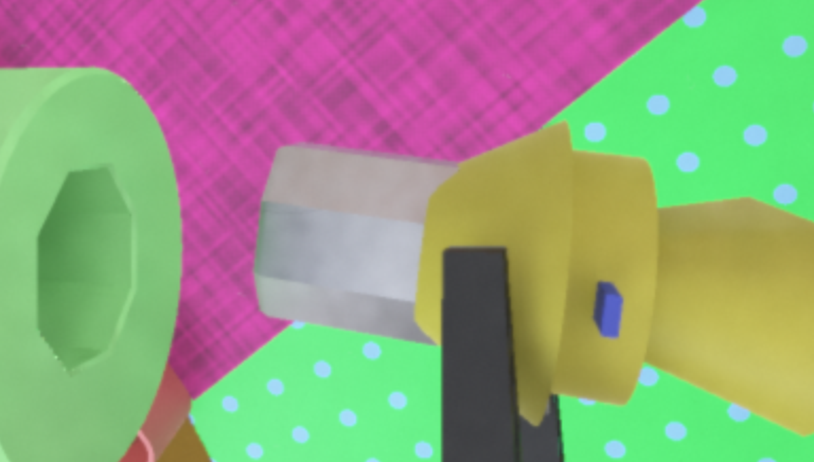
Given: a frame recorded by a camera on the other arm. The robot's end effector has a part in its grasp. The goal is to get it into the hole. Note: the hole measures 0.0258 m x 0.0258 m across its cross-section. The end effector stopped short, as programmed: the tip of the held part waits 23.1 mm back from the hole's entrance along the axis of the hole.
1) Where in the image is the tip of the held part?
[276, 224]
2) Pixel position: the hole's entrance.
[92, 265]
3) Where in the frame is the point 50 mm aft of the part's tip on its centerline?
[679, 286]
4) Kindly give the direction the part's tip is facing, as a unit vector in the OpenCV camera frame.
[-0.96, -0.11, 0.26]
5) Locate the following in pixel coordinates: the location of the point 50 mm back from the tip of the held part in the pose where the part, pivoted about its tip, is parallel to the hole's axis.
[688, 244]
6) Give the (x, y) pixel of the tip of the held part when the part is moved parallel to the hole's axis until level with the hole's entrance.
[122, 217]
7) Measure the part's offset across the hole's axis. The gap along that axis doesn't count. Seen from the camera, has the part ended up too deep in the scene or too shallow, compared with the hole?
Too deep
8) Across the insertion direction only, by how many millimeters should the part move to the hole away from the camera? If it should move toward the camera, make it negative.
-7.9 mm
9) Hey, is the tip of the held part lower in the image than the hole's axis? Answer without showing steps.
no
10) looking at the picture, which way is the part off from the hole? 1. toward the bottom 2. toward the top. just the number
2
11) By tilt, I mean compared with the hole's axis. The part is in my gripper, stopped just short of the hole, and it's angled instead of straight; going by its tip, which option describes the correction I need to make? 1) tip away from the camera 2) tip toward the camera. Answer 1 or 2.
1
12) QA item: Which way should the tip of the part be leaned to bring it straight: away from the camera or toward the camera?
The tip should be leaned 6° away from the camera.
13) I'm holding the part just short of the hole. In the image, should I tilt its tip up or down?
Down
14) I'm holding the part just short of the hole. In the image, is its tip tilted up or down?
Up
